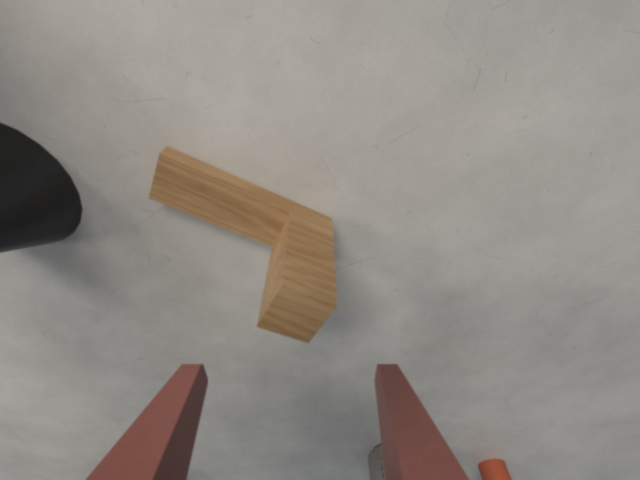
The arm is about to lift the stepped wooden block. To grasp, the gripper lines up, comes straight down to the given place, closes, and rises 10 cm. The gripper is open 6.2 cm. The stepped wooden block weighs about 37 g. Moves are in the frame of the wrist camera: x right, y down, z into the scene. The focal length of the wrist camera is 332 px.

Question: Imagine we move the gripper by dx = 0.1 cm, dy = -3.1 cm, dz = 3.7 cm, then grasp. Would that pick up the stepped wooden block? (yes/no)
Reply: yes

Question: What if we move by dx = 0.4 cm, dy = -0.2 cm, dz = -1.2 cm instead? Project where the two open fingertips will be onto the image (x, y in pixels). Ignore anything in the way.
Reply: [205, 380] and [395, 380]

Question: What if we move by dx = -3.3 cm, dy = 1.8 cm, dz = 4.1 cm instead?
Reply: [165, 375] and [293, 375]

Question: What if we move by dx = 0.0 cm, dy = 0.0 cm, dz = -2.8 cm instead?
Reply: [170, 411] and [392, 410]

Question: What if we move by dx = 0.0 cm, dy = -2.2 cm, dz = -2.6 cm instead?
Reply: [173, 329] and [391, 329]

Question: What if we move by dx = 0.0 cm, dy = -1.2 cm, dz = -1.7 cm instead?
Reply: [187, 353] and [384, 353]

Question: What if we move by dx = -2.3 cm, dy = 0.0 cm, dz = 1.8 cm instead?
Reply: [166, 353] and [314, 353]

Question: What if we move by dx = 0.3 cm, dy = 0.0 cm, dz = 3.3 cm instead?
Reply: [237, 342] and [370, 342]

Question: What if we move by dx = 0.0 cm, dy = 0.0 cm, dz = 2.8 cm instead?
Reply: [227, 346] and [365, 346]
